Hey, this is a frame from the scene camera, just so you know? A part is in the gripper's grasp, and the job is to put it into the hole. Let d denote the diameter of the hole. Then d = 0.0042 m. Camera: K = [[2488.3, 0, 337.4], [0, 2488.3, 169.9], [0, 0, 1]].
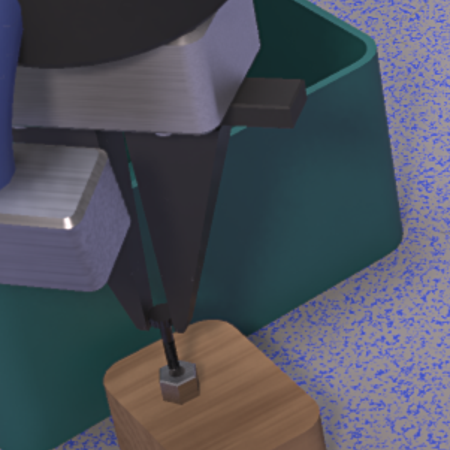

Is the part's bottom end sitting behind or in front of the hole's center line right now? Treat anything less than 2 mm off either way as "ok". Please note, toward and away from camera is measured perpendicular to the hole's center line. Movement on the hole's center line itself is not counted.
ok
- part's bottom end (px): [174, 366]
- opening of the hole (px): [177, 371]
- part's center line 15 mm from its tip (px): [163, 318]
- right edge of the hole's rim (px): [185, 369]
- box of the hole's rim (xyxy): [168, 366, 185, 377]
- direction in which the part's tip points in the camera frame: [0.13, 0.81, 0.57]
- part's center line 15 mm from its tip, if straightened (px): [163, 318]
